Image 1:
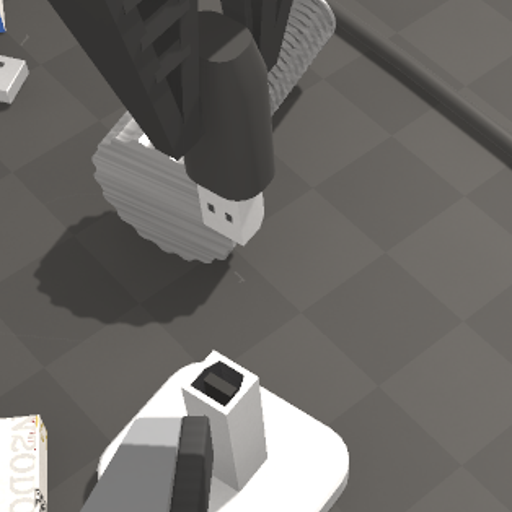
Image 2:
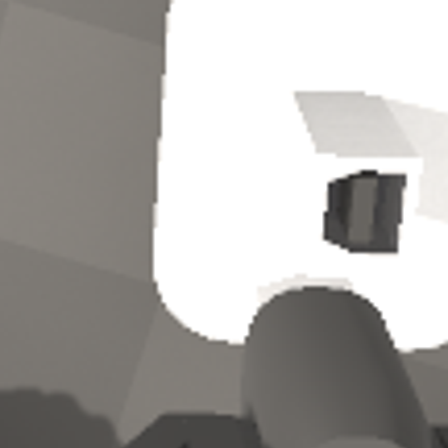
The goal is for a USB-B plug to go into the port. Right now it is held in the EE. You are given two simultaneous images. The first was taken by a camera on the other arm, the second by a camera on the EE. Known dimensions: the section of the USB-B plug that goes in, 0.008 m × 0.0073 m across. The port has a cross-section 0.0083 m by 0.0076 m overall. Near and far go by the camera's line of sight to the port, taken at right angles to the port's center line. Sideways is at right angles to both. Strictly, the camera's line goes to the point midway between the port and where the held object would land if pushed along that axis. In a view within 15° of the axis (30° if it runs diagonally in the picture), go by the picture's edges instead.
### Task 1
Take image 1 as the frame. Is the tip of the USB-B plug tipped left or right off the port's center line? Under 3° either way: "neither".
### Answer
neither

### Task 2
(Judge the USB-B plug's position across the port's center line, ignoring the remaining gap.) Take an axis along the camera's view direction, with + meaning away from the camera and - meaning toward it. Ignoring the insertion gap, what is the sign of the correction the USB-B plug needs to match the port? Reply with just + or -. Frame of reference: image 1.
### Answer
-

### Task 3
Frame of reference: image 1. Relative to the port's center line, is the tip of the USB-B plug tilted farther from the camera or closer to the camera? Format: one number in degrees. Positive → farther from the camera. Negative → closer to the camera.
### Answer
0

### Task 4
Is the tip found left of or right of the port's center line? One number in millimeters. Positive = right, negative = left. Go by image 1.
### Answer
6.9

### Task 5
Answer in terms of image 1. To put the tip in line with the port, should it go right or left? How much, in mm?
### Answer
left, 6.9 mm
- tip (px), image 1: (237, 221)
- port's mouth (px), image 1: (219, 382)
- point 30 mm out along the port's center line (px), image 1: (203, 287)
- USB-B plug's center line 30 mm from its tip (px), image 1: (218, 81)
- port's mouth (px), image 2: (363, 212)
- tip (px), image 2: (298, 321)
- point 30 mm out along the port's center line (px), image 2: (404, 303)
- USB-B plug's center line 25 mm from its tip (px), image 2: (331, 436)
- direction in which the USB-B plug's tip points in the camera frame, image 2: [0.04, -0.42, 0.91]
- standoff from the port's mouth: 37.6 mm
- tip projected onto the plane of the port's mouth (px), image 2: (266, 204)
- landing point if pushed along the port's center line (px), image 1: (251, 348)
